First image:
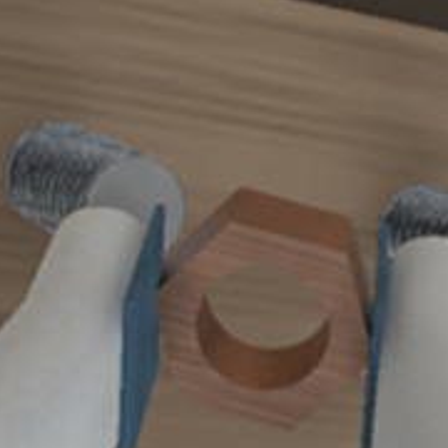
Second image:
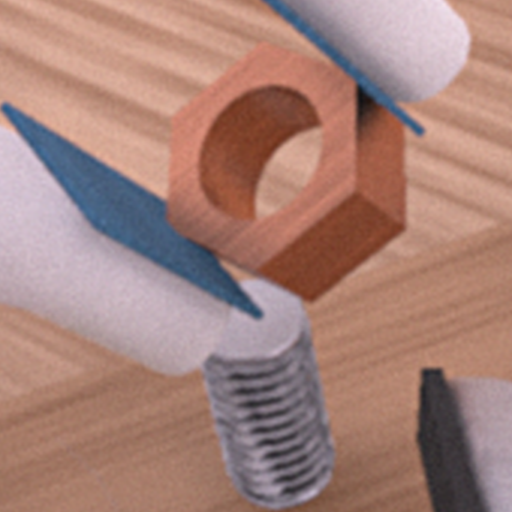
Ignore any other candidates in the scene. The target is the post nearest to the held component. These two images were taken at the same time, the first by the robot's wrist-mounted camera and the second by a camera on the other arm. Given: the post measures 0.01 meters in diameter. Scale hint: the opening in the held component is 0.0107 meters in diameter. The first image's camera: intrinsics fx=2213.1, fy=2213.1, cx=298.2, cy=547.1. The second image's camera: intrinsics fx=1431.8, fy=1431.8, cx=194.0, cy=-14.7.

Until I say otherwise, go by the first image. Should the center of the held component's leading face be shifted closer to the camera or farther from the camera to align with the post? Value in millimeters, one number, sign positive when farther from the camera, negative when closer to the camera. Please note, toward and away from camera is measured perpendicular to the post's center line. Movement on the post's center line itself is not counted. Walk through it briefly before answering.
The first image: leading end at [270, 288], post at [137, 212]
The second image: leading end at [314, 191], post at [248, 318]
Let g be the gap along the axis, d the offset away from the first image's camera, and s the offset downward in the first image
s ≈ 0.9 mm
In the first image it looks 12.6 mm out along the axis: 0.47 g + 0.89 d = 12.6
In the second image it looks 8.3 mm out along the axis: 0.72 g - 0.07 d - 0.69 s = 8.3
Solving: g = 13.1 mm, d = 7.2 mm
=> -7.2

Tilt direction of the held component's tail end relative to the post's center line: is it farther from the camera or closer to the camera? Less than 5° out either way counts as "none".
Closer

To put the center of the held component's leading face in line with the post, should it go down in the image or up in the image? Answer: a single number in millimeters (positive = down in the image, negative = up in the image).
-0.9

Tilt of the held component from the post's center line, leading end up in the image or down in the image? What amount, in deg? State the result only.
Up, 21°
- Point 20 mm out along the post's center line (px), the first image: [245, 264]
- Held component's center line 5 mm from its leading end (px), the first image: [265, 311]
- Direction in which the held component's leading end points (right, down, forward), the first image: [0.06, -0.48, 0.88]
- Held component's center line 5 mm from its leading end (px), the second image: [282, 168]
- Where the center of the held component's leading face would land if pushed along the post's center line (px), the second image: [336, 312]
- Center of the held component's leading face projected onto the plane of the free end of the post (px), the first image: [199, 254]

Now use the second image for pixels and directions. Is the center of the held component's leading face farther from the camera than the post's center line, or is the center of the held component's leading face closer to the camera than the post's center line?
Closer

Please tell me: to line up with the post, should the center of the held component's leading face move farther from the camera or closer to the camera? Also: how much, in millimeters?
Farther, 1.3 mm
